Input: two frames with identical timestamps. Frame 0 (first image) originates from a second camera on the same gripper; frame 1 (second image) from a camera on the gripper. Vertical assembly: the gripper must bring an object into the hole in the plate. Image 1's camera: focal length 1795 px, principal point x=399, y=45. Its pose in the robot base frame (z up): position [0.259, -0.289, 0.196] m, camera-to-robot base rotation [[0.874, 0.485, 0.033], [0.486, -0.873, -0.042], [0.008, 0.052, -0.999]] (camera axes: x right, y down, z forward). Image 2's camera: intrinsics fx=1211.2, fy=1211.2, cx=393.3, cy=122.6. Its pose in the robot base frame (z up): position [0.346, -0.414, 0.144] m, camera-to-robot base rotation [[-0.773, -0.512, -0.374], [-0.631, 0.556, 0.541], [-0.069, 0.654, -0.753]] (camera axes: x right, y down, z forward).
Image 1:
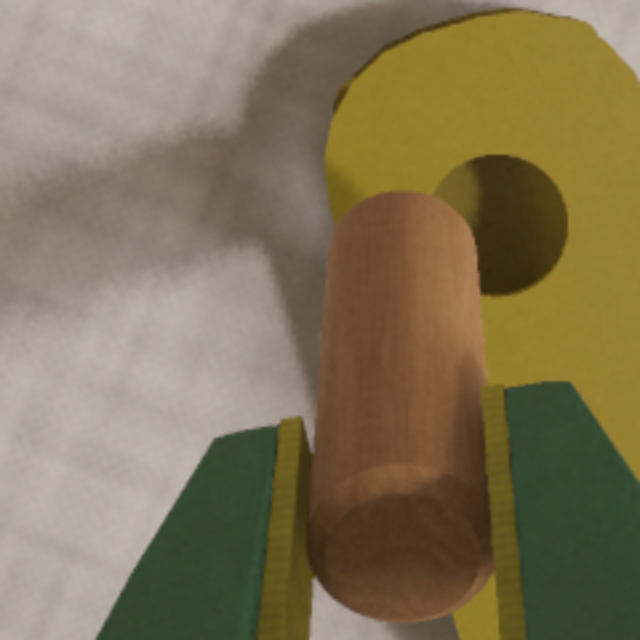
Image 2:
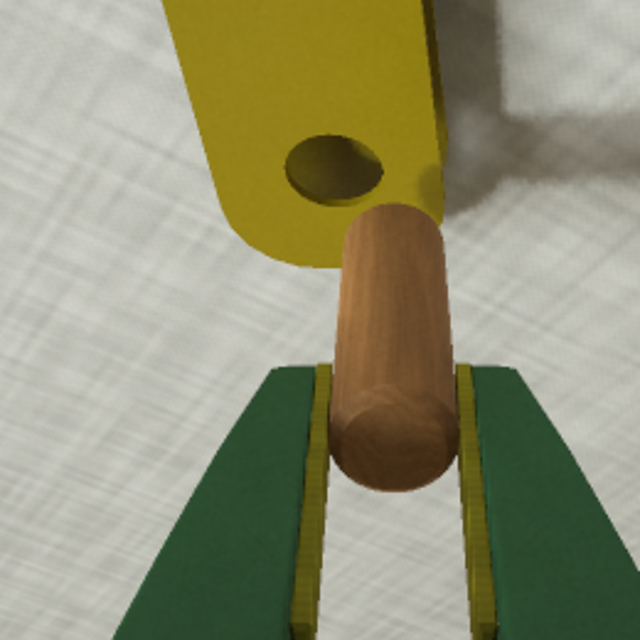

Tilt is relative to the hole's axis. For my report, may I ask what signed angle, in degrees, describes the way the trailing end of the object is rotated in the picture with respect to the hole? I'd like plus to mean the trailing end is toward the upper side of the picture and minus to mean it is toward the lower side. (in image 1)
-19°

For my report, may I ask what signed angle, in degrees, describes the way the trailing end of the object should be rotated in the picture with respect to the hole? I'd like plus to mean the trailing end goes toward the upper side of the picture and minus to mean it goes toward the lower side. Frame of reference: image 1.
+19°
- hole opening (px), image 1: x=496, y=225
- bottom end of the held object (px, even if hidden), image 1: x=402, y=249
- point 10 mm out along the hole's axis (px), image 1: x=503, y=241
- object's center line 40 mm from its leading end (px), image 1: x=402, y=508
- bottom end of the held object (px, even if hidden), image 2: x=393, y=243
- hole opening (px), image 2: x=334, y=171
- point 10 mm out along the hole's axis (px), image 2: x=326, y=220
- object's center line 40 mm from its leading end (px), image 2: x=393, y=415
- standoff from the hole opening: 12.5 mm
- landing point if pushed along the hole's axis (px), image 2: x=399, y=181
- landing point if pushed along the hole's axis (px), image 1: x=400, y=229

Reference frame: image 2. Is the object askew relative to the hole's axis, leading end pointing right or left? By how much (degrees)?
left, 2°
